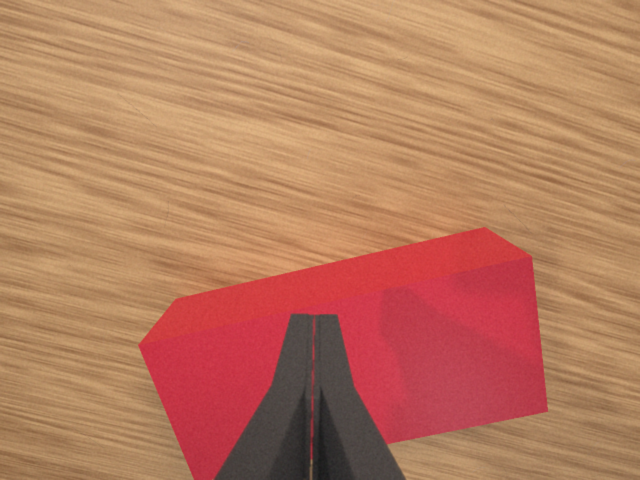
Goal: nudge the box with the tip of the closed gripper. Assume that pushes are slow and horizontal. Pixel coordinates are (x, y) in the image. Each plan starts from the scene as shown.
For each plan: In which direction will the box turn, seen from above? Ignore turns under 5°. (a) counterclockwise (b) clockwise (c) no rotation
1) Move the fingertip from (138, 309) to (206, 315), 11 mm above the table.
c
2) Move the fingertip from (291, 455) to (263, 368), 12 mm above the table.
b
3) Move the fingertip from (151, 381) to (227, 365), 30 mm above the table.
c
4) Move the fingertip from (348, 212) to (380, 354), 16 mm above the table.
b
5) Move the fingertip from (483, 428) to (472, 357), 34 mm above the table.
a
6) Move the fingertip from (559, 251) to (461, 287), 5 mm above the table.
c
